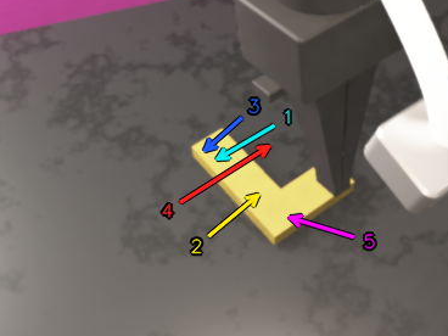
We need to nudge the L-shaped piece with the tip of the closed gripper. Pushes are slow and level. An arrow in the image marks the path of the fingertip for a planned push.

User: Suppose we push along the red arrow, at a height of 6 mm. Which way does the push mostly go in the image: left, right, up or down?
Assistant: right

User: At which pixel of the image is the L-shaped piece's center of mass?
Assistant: [269, 186]

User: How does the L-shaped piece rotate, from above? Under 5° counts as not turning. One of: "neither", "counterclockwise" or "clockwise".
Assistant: clockwise
